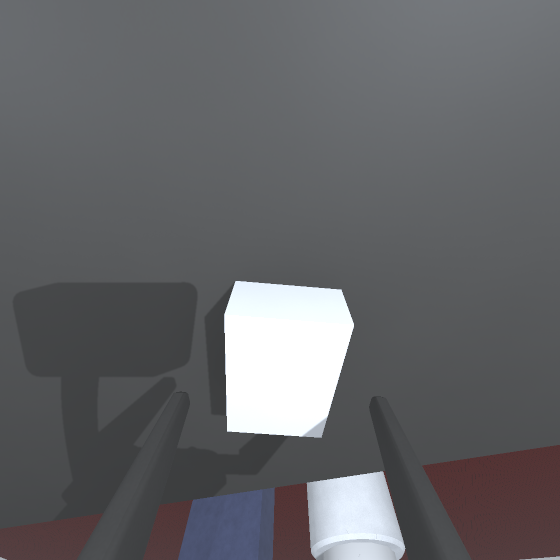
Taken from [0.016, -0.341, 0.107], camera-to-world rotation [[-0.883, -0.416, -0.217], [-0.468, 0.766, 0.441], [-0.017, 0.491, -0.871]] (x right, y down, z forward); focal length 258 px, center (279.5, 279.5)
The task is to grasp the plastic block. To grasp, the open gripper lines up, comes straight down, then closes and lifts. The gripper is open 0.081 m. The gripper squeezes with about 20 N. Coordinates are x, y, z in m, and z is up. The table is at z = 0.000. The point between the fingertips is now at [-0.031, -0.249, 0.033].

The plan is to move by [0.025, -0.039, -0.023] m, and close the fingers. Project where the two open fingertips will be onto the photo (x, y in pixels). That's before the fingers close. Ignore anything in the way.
[178, 282] and [363, 286]

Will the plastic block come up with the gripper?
No.
